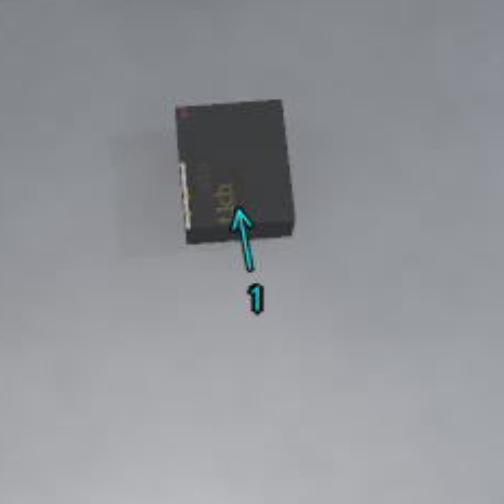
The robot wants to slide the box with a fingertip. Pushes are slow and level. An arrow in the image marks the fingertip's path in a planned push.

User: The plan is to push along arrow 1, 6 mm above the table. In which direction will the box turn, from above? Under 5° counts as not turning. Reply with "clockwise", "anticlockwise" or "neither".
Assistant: neither
